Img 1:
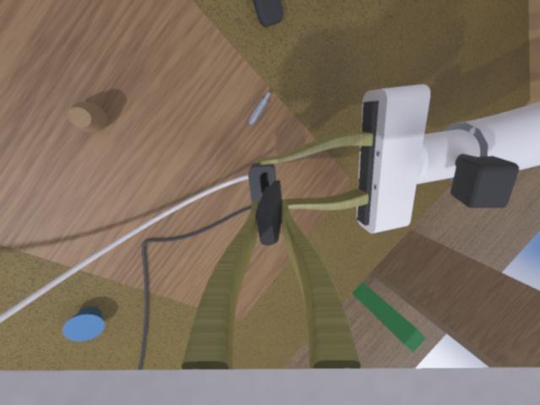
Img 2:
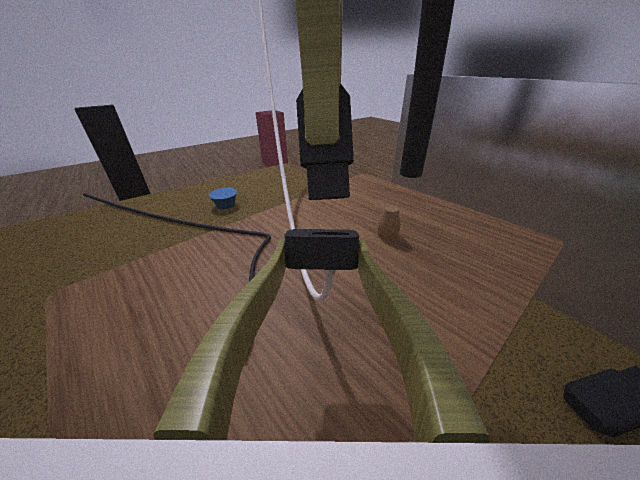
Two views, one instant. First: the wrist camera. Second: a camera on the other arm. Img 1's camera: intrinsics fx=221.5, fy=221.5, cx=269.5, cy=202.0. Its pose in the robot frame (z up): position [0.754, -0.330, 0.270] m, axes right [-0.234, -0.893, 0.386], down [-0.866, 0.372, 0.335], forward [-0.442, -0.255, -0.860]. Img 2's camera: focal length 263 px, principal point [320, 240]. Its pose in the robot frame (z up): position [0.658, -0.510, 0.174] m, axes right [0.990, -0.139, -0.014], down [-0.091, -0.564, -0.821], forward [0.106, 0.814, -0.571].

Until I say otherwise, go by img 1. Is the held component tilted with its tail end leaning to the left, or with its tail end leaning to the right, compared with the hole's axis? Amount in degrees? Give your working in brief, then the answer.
Tip at [276, 192]
50 mm back along its center line: [267, 226]
If it were straight, that would be at [279, 220]
The difference has a component of 11.7 px to the left
At about 1.61 px/mm, that's 11.7 / 1.61 = 7.3 mm
Its tail end leans asin(7.3 / 50) = 8° that way, so its tip points to the right
Answer: Left, 8°

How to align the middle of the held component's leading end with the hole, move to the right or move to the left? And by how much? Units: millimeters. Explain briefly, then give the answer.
Tip at [276, 192], hole at [264, 184]
Gap along the axis ≈ 20.6 mm
Pushed straight in, it lands at [276, 184]
Its miss has a component of 11.5 px to the right
Scale that way ≈ 1.1 px/mm
Offset = 11.5 / 1.1 = 10.5 mm
Answer: Left, 10.5 mm

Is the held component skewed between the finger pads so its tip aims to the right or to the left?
Right

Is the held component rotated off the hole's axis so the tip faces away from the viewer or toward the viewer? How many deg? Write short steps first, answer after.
If it were straight, the held component would be seen about 20° from end-on
It's seen about 26° from end-on
Its tail end leans 26 - 20 = 6° away from the viewer, so its tip points toward the viewer
Answer: Toward, 6°

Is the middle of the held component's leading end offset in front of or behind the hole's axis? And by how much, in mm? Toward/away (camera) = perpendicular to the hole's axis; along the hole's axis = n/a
Behind, 0.4 mm

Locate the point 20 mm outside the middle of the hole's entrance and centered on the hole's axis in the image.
[264, 191]

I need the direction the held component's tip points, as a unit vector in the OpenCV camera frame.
[0.14, -0.46, 0.88]

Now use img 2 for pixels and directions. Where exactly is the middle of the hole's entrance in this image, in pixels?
[330, 233]

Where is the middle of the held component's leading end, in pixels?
[329, 198]

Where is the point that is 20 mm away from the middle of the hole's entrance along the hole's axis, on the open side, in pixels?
[331, 198]

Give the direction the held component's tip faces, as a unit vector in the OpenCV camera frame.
[0.06, 1.00, 0.06]

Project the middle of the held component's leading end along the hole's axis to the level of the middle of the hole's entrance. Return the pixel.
[328, 236]

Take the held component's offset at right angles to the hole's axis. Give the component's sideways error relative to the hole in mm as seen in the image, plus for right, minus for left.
-1.1 mm

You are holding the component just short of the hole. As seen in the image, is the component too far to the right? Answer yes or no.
No

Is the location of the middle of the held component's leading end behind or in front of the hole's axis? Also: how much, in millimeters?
In front, 10.3 mm

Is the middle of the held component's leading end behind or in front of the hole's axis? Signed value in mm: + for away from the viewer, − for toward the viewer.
-10.3
